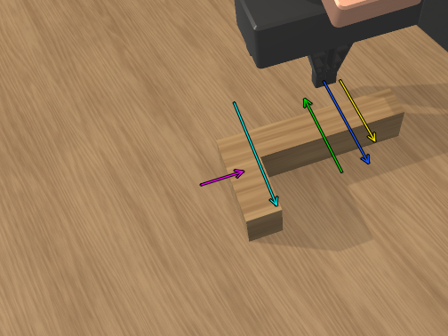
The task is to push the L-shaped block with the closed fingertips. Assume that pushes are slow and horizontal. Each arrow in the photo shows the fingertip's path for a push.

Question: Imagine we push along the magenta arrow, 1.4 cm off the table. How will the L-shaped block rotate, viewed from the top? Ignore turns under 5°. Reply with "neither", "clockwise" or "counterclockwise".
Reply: neither
